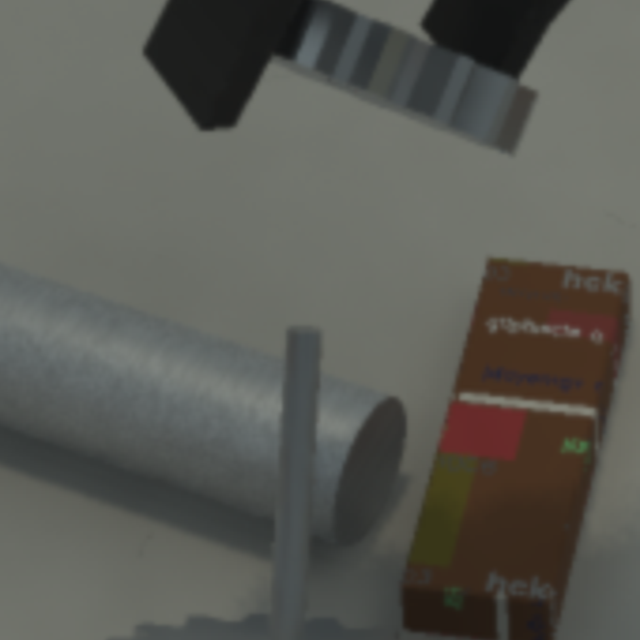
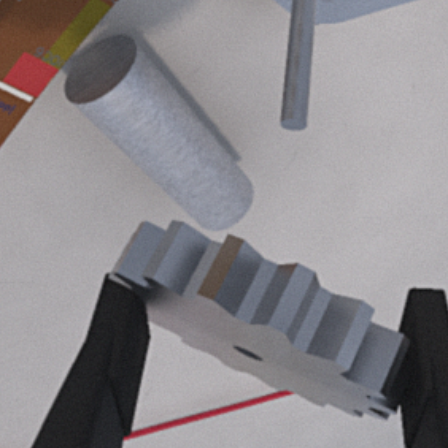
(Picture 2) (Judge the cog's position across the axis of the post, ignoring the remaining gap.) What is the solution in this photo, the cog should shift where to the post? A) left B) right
B

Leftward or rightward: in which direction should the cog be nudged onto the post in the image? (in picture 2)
Rightward

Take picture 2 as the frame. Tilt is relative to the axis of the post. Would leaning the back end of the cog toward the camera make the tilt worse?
Yes

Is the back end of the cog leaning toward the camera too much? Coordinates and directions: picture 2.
Yes

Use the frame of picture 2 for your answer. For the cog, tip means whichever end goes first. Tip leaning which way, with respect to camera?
Away from the camera.

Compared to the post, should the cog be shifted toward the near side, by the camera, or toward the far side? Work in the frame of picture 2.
Toward the far side, 3 mm.

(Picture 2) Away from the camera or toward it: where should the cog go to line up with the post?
Away from it

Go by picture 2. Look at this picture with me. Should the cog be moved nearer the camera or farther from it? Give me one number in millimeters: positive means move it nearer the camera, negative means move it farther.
-3 mm

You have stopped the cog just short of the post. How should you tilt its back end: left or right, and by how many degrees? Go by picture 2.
Right, 20°
